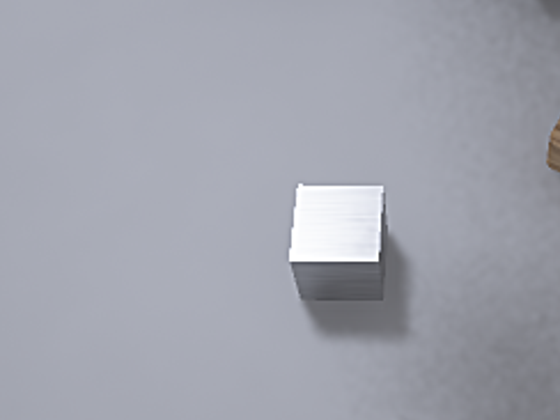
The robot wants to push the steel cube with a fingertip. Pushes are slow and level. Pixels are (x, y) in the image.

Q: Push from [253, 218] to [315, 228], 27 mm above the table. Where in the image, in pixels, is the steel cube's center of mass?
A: [341, 243]

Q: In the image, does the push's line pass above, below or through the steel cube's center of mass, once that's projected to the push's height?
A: Through it

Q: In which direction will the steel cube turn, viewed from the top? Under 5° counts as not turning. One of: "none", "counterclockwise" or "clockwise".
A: none
